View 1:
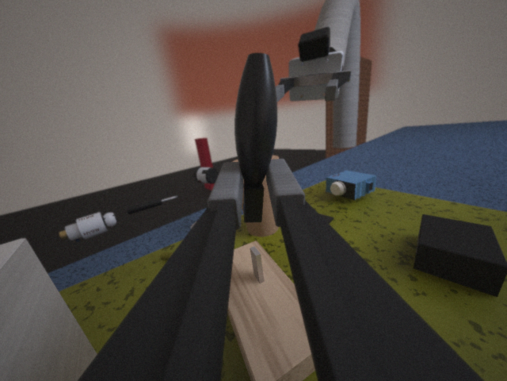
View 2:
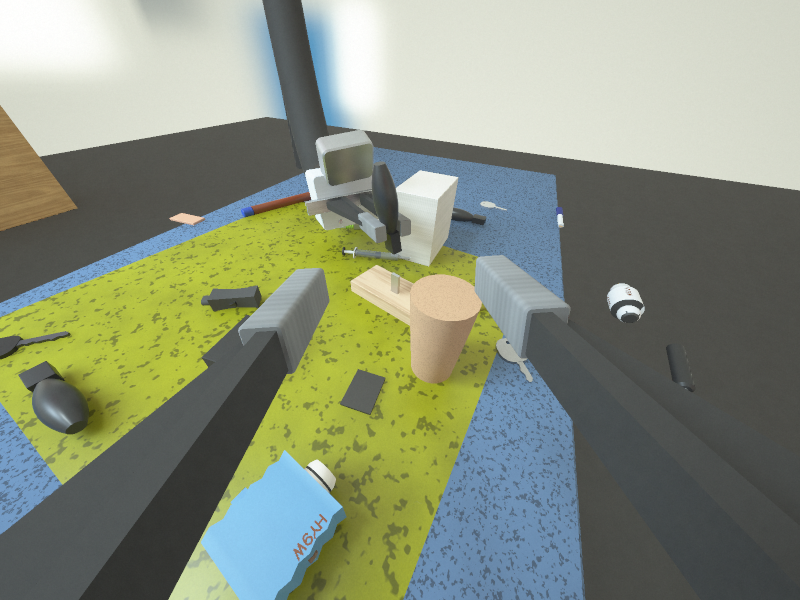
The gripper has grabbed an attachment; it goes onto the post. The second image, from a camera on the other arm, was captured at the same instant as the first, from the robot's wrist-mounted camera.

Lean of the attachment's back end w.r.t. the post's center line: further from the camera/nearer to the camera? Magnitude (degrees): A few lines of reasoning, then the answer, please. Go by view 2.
Lower end at (393, 249)
50 mm back along its center line: (384, 195)
If it were straight, that would be at (395, 195)
The difference has a component of 0.3 px nearer to the camera
At about 0.47 px/mm, that's 0.3 / 0.47 = 0.6 mm
Its back end leans asin(0.6 / 50) = 1° that way, so its lower end points further from the camera
So: Nearer, 1°
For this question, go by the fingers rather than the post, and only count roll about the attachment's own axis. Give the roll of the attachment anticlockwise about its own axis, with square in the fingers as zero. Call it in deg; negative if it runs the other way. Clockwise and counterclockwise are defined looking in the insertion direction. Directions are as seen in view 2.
4
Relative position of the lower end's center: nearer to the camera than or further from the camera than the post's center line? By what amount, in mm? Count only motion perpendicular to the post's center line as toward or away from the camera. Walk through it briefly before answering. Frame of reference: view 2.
View 2: lower end at (393, 249), post at (395, 274)
View 1: lower end at (252, 215), post at (255, 250)
Let g be the gap along the axis, d the offset away from view 2's camera, and s the offset to the right in view 2
s ≈ -2.7 mm
In view 2 it looks 22.6 mm out along the axis: 0.81 g + 0.59 d = 22.6
In view 1 it looks 18.6 mm out along the axis: 0.78 g - 0.53 d + 0.33 s = 18.6
Solving: g = 26.4 mm, d = 2.1 mm
So: Further, 2.1 mm
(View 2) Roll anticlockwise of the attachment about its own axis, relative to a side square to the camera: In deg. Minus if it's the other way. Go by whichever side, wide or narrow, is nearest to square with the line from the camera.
25
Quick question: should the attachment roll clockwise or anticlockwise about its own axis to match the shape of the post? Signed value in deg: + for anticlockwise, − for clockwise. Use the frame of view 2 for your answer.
20
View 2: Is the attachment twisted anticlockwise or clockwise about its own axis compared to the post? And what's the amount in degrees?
Clockwise, 20°
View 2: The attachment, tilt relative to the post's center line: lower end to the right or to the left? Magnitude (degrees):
Right, 10°
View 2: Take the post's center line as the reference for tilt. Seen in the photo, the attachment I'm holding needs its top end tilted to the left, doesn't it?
No
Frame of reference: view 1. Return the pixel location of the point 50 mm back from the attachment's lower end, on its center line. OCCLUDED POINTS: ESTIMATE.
(256, 120)
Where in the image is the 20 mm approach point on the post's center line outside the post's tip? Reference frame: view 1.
(251, 222)
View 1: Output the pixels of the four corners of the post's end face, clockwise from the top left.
(249, 247), (254, 246), (260, 253), (255, 255)
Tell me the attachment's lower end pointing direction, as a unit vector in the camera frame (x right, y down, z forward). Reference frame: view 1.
[-0.04, 0.92, 0.38]
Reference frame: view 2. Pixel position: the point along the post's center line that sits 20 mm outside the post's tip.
(396, 257)
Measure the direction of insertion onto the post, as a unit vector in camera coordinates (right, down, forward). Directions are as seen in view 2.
[-0.04, 0.75, 0.66]
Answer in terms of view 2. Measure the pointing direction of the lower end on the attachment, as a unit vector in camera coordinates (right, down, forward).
[0.13, 0.74, 0.66]
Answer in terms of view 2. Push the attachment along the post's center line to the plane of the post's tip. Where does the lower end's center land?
(393, 273)
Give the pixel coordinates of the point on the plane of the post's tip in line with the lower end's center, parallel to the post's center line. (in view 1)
(257, 254)
